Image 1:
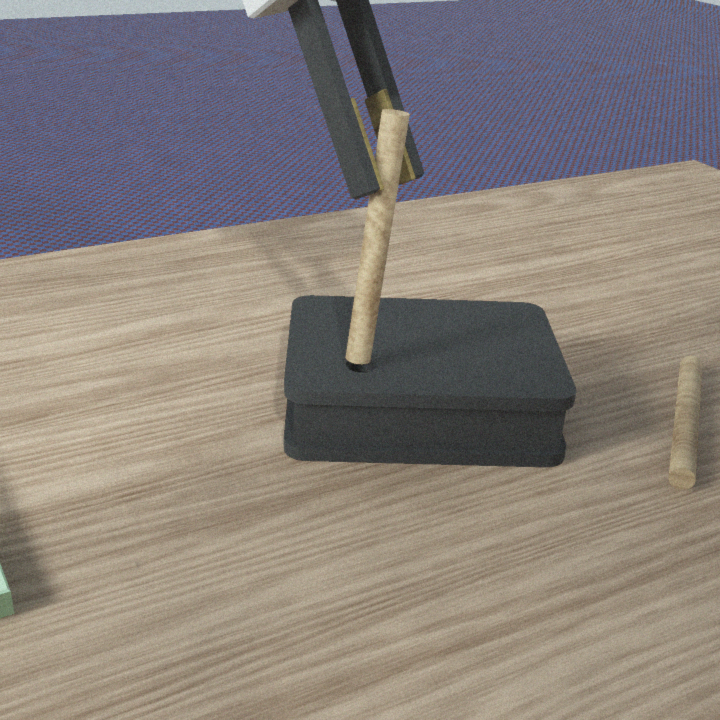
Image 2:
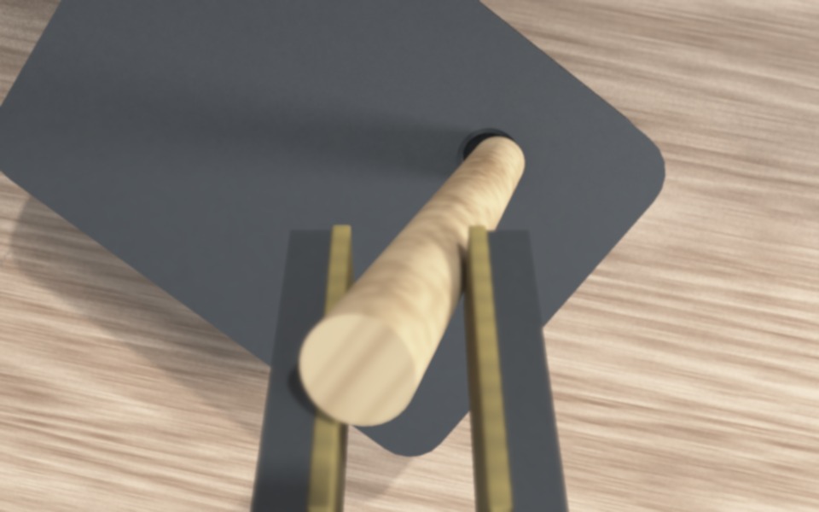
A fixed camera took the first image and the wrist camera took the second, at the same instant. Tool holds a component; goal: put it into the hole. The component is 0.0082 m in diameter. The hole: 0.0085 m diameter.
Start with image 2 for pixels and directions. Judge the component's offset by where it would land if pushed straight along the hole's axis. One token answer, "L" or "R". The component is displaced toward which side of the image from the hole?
R
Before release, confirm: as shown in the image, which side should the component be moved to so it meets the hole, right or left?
Left
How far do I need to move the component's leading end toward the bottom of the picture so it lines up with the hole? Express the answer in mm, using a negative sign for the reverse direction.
0.0
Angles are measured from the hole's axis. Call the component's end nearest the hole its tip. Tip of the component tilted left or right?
Right
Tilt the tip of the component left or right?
Left
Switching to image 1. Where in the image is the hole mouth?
[361, 364]
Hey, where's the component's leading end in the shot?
[358, 358]
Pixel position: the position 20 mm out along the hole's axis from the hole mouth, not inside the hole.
[363, 310]
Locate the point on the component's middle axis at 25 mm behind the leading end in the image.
[368, 287]
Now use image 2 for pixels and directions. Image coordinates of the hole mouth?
[488, 160]
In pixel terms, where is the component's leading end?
[497, 163]
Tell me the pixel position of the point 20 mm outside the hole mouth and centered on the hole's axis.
[487, 185]
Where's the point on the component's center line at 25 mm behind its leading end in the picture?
[474, 197]
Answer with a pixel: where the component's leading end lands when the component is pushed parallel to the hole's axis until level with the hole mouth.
[497, 159]
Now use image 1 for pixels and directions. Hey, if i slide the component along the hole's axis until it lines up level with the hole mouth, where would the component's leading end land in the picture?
[357, 366]
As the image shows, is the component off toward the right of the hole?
No
